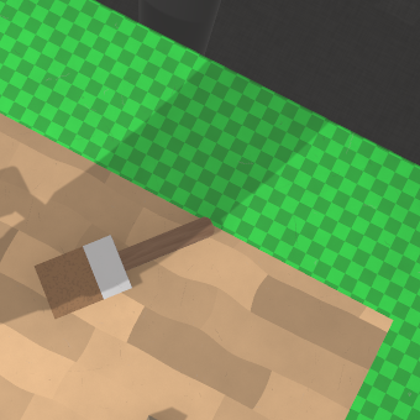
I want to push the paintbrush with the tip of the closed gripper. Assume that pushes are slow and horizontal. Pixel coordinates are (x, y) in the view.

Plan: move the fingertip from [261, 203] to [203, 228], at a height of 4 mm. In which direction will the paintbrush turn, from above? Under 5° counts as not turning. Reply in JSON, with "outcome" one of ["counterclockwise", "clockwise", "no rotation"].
{"outcome": "no rotation"}
